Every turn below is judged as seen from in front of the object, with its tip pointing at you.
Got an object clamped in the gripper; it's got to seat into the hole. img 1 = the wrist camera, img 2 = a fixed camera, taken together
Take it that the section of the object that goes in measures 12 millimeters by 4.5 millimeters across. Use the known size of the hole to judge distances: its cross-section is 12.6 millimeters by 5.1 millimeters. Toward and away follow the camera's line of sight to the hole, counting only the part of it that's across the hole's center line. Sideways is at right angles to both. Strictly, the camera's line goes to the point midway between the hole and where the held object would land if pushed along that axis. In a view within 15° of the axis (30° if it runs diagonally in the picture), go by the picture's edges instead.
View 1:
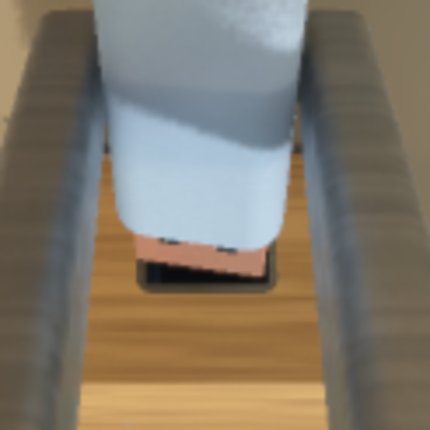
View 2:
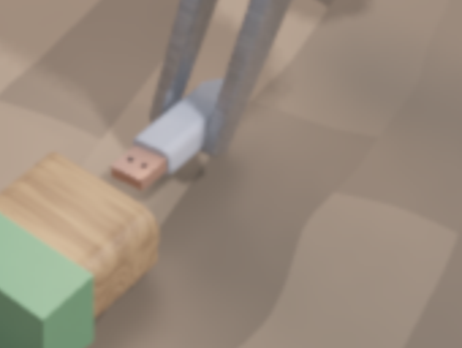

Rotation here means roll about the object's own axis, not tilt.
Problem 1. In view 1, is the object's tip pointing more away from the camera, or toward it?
Away
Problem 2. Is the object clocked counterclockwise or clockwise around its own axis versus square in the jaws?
Counterclockwise
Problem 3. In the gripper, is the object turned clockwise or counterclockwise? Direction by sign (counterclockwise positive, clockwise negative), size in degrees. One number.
9
